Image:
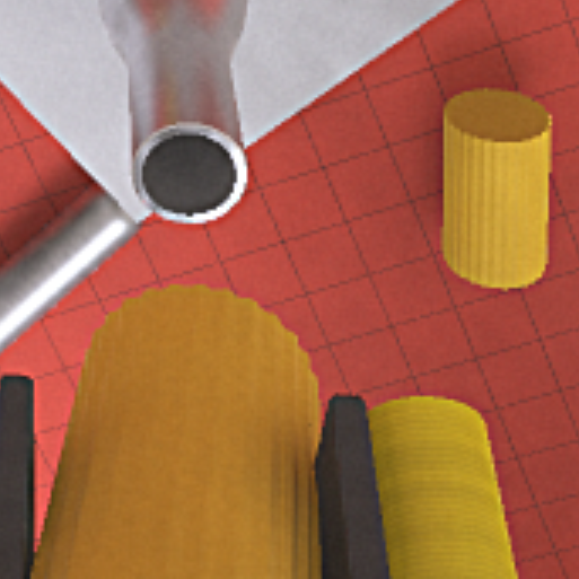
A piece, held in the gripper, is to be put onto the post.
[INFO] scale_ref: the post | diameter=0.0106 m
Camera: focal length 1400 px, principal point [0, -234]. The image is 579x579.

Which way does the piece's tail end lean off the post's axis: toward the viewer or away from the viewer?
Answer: Toward
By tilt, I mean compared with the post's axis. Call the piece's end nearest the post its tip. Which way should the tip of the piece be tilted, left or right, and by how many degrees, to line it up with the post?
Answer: Left, 7 degrees
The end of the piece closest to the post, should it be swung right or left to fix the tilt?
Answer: It should be swung left.
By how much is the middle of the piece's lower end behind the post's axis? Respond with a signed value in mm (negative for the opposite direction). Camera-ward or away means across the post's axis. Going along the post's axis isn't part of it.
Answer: -3.5
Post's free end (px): [189, 175]
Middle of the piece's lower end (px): [199, 389]
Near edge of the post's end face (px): [184, 124]
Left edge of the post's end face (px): [131, 178]
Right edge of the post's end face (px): [247, 172]
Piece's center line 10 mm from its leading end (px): [187, 491]
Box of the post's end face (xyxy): [131, 124, 247, 224]
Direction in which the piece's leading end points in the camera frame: [0.21, -0.22, 0.95]
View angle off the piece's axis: 36 deg
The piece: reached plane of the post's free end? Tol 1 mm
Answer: No
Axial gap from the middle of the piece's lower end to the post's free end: 31.0 mm
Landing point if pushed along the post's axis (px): [178, 141]
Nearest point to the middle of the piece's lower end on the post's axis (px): [212, 430]
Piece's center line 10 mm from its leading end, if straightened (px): [208, 504]
